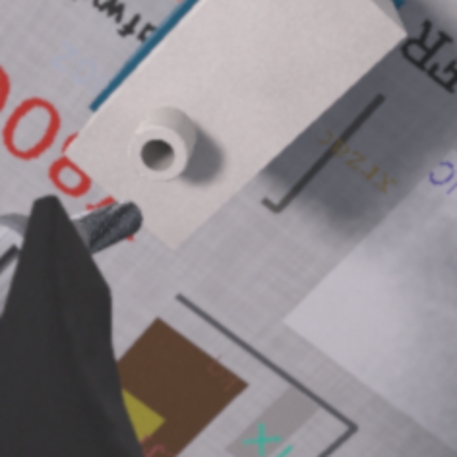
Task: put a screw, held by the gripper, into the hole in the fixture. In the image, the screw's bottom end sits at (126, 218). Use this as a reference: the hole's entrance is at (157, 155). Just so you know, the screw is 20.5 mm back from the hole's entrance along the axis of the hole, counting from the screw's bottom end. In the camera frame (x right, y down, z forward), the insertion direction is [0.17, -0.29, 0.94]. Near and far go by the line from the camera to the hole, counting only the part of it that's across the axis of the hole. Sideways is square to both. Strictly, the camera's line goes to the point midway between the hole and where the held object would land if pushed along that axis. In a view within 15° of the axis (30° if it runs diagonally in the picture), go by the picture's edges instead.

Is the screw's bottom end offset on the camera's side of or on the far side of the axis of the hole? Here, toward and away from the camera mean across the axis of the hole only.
far side
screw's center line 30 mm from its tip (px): (34, 255)
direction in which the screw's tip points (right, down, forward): [0.31, 0.03, 0.95]
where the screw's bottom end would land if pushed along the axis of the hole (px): (152, 165)
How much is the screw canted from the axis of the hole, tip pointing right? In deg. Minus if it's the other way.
15
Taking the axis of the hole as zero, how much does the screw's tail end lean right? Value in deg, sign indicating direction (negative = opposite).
-15
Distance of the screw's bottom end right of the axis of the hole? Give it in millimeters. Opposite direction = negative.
0
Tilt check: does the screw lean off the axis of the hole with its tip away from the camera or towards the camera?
away
